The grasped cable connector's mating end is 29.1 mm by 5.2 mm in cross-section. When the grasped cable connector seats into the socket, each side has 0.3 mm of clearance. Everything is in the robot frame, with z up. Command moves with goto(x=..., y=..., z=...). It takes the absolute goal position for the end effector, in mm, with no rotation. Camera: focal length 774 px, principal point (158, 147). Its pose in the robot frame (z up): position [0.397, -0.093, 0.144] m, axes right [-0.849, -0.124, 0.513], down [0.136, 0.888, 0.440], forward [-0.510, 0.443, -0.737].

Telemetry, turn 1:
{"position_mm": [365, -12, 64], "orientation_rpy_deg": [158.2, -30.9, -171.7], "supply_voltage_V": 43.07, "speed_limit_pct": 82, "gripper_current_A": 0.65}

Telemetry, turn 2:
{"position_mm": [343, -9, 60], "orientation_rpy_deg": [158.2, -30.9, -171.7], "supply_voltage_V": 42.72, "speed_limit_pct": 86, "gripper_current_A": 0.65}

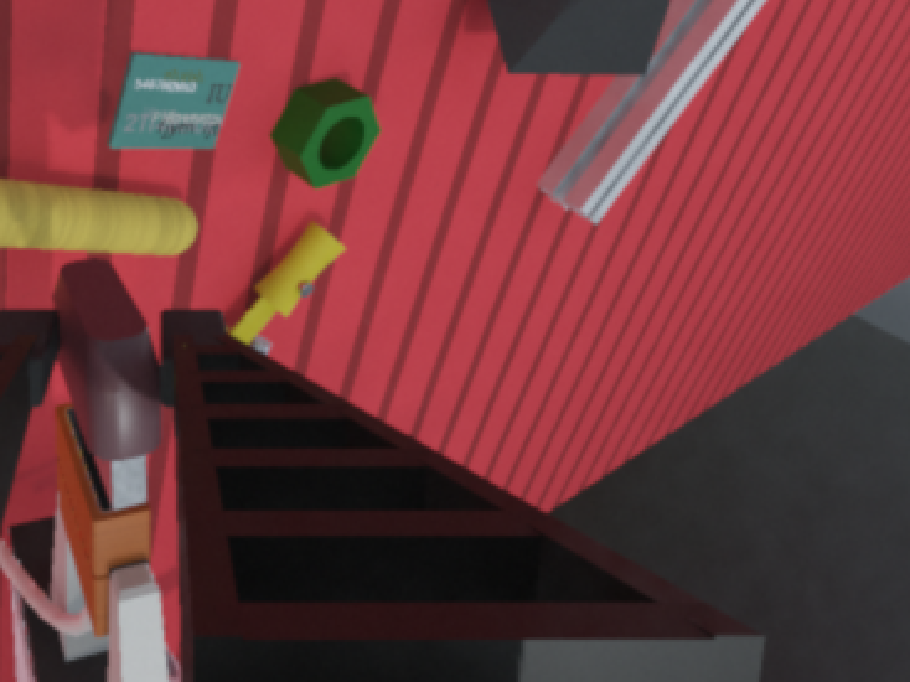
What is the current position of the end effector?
[343, -9, 60]
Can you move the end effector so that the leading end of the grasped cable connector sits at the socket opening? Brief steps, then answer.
Now at [343, -9, 60]
Move by [-4, 12, -8]
x: 343 - 4 = 339
y: -9 + 12 = 3
z: 60 - 8 = 52
Answer: goto(x=339, y=3, z=52)
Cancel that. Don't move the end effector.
goto(x=343, y=-9, z=60)
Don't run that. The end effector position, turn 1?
[365, -12, 64]
